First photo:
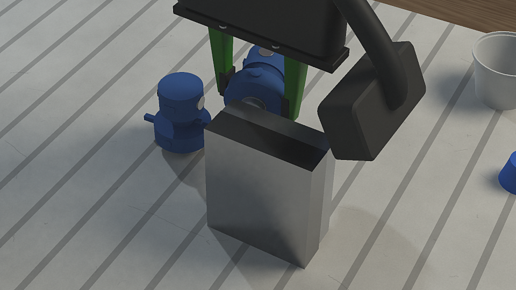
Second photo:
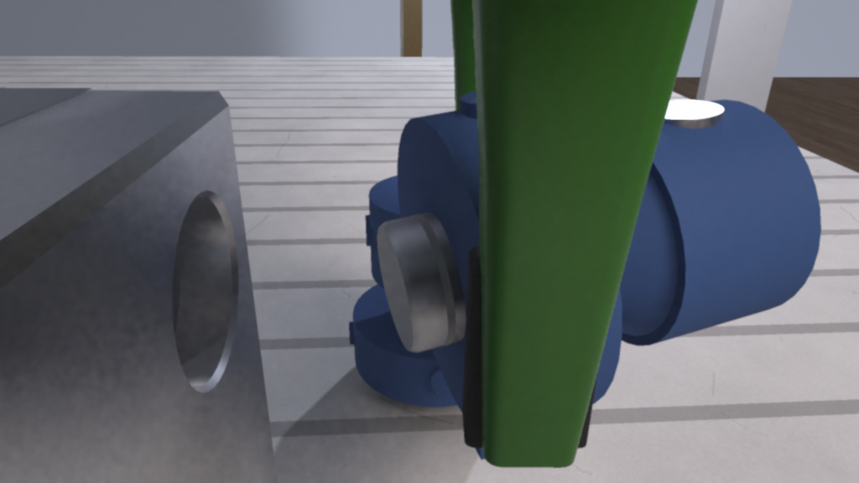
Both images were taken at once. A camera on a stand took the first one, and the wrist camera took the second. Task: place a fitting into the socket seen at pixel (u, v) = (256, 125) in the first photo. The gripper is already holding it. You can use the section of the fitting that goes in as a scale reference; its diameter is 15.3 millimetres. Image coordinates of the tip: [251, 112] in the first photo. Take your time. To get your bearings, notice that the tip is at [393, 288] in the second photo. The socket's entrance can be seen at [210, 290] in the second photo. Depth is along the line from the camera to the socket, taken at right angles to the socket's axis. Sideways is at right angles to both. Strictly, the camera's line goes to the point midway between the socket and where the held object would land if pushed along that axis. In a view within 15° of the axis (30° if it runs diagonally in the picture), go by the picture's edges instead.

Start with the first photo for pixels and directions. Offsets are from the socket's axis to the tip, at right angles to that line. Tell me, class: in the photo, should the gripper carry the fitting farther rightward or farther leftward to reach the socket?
It should carry it farther rightward.
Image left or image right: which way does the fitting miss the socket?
Image left
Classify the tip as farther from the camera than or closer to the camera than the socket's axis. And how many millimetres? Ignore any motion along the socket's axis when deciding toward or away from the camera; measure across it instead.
farther, 12 mm
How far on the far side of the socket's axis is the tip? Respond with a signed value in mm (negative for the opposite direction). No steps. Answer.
12
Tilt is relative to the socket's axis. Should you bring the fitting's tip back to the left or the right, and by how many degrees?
The left, 16°
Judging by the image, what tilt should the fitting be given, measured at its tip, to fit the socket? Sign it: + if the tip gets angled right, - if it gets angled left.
-16°
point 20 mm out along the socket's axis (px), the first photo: [273, 106]
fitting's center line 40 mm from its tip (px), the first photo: [268, 65]
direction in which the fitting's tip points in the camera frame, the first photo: [-0.25, 0.73, -0.64]
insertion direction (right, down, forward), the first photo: [-0.50, 0.58, -0.64]
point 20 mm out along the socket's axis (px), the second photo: [434, 288]
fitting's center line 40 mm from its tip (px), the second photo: [690, 216]
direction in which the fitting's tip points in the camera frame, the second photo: [-0.95, 0.22, -0.23]
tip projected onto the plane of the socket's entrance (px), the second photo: [251, 289]
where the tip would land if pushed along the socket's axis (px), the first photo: [237, 127]
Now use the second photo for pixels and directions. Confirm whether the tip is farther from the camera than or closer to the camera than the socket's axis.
farther
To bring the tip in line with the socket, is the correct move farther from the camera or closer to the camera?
closer
